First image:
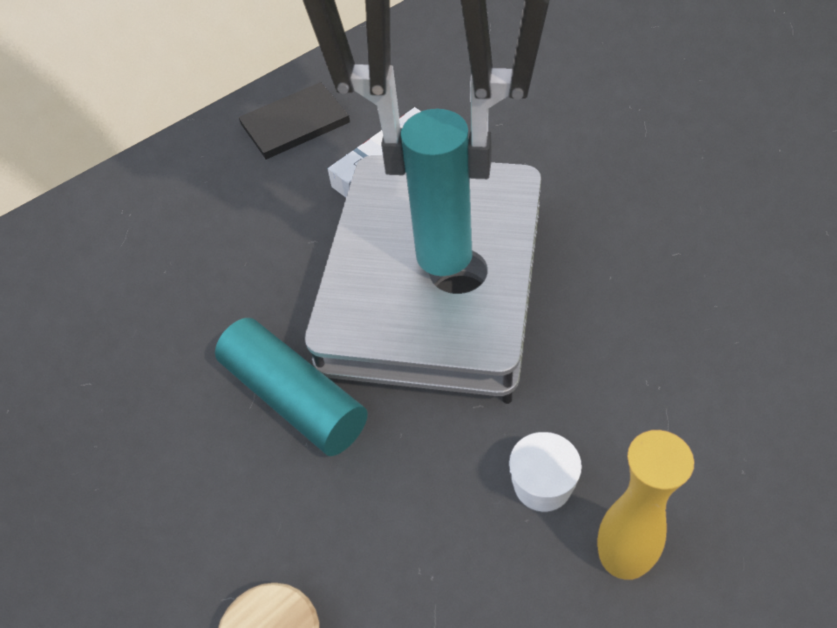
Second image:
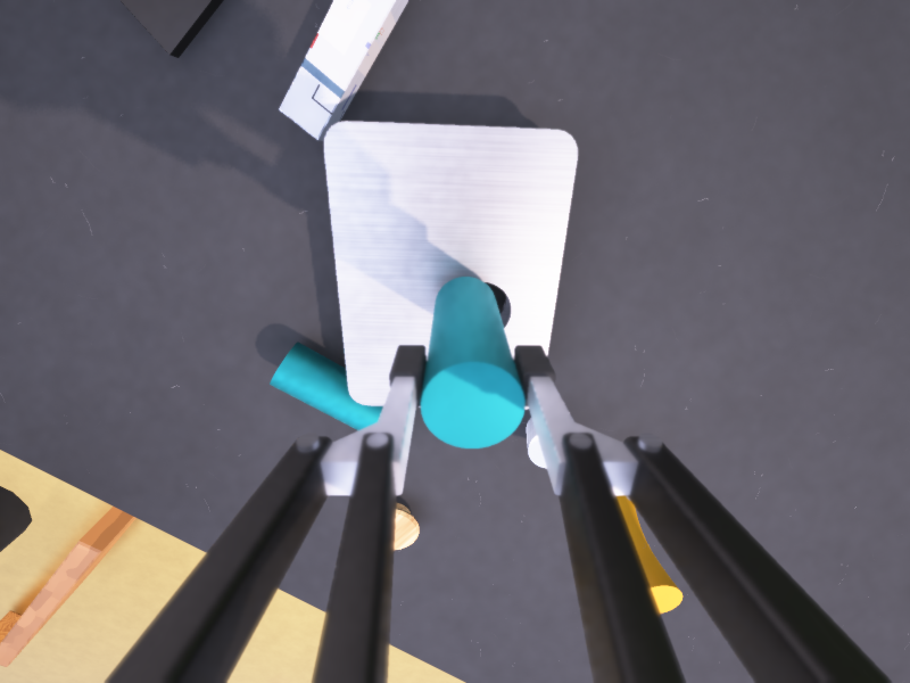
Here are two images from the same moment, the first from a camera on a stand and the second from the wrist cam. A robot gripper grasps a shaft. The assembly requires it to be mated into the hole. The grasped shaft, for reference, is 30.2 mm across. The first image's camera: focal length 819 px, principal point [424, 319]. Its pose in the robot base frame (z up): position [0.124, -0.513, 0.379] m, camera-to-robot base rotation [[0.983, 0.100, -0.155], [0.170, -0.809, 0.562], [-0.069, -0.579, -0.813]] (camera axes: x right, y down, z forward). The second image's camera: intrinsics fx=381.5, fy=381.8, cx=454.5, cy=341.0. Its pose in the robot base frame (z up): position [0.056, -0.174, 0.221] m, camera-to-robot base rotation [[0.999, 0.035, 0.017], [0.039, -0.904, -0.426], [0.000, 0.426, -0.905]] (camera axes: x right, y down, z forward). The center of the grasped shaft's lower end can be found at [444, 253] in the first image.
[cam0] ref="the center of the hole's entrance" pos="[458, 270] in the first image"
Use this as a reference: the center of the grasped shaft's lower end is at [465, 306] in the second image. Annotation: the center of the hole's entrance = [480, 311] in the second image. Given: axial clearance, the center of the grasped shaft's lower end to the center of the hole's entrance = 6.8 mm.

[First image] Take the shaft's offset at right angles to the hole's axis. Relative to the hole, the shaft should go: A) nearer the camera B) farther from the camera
A

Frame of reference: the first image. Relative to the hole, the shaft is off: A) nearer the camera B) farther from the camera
B

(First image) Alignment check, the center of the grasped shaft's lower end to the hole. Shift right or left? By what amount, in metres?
0.0070 m right
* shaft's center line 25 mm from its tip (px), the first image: [441, 222]
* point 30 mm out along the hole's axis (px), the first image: [456, 233]
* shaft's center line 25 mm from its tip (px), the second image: [466, 326]
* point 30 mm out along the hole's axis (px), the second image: [484, 335]
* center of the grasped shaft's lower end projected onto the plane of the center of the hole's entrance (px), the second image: [465, 301]
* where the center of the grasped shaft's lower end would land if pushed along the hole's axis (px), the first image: [444, 261]
